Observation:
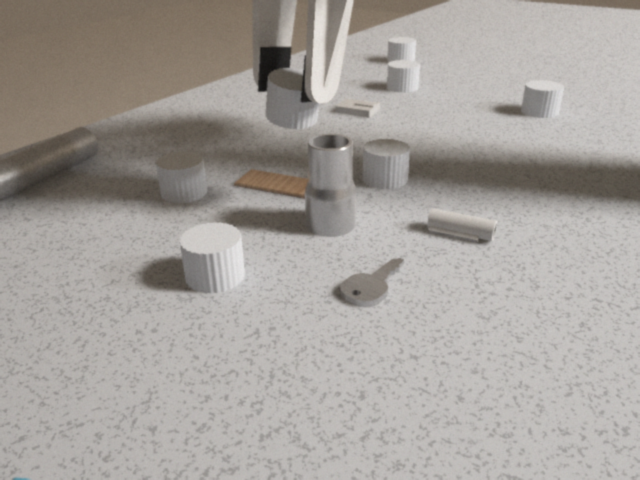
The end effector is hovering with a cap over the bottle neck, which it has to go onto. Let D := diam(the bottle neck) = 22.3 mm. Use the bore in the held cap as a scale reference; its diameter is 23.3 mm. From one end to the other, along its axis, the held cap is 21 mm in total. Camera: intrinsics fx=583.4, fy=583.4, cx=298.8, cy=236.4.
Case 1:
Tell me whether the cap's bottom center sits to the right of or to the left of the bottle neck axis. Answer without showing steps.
left
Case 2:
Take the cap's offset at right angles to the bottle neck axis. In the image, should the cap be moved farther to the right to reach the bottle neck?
Yes
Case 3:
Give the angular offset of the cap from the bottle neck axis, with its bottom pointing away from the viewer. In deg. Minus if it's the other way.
8
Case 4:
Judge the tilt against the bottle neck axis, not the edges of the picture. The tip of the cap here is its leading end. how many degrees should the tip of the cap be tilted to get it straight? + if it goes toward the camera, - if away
+8°
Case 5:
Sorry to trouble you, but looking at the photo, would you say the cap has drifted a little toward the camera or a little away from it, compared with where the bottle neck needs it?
away
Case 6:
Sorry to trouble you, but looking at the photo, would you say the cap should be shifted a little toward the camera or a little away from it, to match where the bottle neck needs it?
toward
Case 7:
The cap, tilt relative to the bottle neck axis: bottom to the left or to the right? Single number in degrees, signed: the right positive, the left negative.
-8
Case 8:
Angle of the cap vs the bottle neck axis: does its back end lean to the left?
no
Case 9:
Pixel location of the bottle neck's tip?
(330,141)
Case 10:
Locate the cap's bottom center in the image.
(291,116)
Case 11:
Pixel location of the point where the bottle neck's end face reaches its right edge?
(352,141)
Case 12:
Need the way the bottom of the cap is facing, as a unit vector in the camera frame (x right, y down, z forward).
[-0.10, 0.78, 0.62]
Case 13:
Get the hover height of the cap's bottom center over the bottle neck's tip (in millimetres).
4 mm
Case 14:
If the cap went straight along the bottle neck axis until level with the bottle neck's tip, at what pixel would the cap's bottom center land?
(291,124)
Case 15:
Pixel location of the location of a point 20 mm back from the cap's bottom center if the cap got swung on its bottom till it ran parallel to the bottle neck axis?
(290,78)
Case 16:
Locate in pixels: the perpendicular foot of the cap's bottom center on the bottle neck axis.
(330,133)
